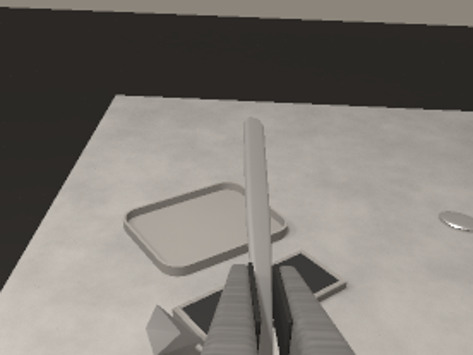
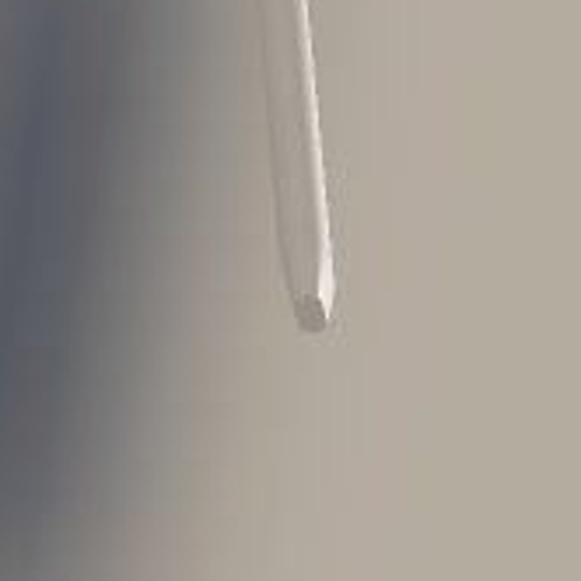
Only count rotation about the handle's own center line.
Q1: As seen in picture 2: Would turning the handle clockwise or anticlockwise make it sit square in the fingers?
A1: clockwise
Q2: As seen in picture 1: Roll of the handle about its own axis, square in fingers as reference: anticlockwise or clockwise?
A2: clockwise
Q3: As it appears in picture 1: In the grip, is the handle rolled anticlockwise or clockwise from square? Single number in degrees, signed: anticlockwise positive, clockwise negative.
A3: -17
